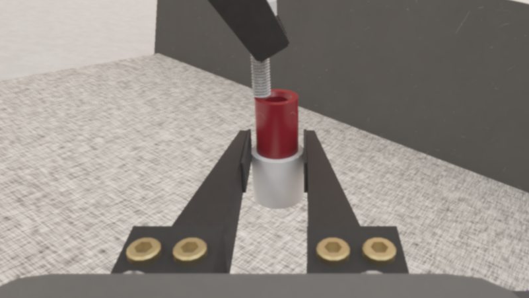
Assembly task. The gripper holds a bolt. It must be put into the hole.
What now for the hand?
Move the bolt 4 mm right. Then guide it straight in.
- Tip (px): [261, 94]
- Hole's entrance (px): [276, 96]
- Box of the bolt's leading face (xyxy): [252, 91, 270, 97]
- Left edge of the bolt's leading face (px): [252, 95]
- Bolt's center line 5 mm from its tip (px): [260, 77]
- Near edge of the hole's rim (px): [276, 100]
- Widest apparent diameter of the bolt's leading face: 18 px
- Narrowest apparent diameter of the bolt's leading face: 6 px
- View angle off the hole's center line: 69.3°
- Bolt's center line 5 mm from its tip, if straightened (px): [261, 77]
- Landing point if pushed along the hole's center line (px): [261, 96]
